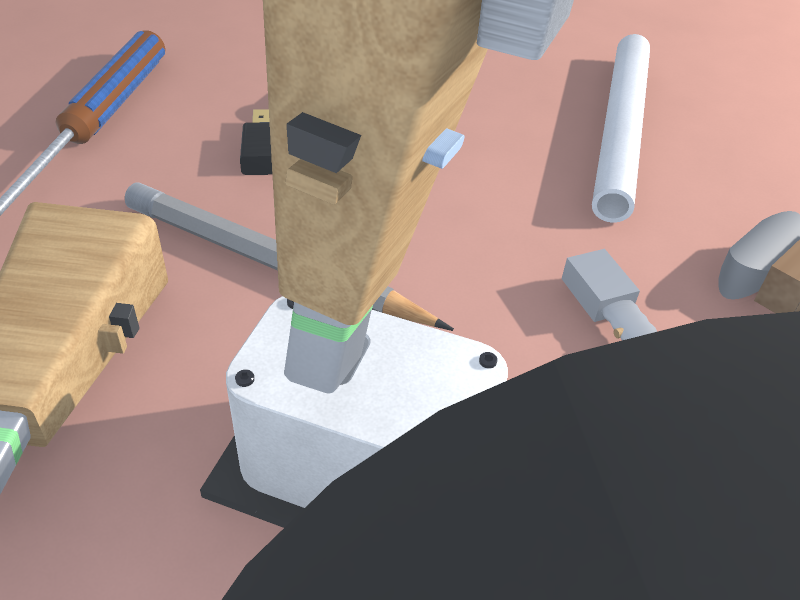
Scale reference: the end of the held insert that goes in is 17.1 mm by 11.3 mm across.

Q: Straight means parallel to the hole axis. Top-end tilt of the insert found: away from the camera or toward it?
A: The top end is tilted 5° away from the camera.

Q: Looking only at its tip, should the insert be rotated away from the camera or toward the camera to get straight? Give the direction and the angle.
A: Away from the camera, 5°

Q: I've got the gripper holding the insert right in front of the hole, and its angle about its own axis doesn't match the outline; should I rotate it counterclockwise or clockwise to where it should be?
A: Rotate it 4° counterclockwise.

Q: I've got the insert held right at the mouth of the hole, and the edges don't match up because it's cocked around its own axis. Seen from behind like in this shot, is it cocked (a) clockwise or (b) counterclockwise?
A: a

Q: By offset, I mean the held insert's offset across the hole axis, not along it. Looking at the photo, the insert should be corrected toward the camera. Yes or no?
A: No

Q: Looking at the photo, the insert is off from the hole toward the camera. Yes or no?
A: Yes

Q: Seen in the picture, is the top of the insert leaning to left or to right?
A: right

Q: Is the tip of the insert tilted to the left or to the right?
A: The tip is tilted to the left.

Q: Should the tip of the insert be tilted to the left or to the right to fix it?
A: The tip should be tilted to the right.

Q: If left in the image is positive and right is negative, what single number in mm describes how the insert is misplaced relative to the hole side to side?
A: +1.9 mm
